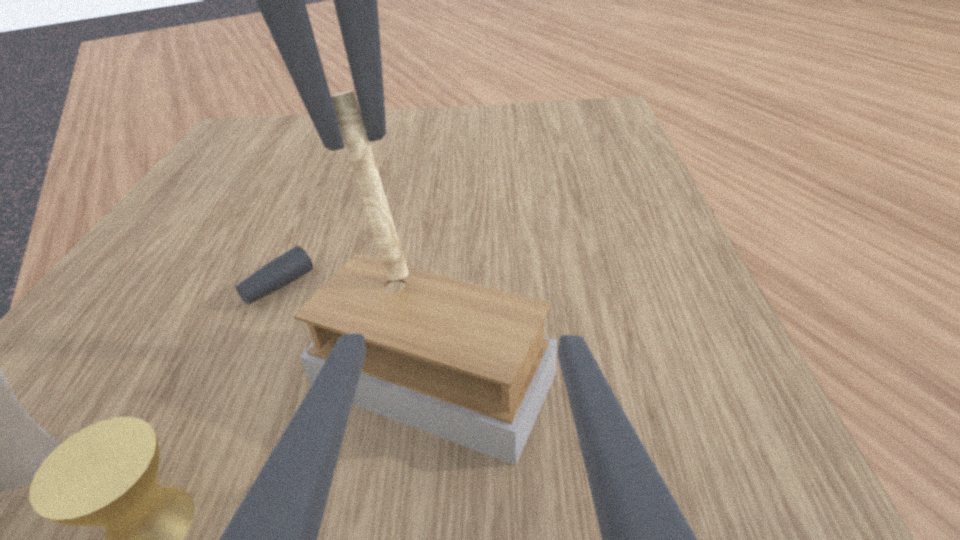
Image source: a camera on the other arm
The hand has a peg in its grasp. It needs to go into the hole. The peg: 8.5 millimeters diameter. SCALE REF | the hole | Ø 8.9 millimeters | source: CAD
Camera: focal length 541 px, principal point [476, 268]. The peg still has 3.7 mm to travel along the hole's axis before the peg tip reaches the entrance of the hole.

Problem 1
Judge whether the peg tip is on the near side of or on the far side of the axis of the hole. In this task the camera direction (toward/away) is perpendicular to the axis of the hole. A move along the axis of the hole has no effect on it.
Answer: far side
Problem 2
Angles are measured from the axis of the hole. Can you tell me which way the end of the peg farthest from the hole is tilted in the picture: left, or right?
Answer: Left
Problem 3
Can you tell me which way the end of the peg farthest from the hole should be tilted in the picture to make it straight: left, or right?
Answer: Right
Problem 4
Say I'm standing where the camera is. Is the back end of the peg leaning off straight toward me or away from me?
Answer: Away
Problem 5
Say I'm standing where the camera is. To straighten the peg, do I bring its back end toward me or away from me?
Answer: Toward
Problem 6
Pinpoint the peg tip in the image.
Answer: [398, 275]
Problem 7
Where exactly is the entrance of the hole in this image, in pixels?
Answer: [394, 285]
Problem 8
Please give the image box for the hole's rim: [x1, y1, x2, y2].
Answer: [384, 278, 405, 292]
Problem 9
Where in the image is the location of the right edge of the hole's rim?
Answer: [405, 283]
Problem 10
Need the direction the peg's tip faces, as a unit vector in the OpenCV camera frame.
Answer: [0.21, 0.88, 0.41]
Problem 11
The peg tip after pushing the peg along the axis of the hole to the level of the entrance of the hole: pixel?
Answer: [399, 282]
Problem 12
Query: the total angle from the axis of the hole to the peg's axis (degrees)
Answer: 16
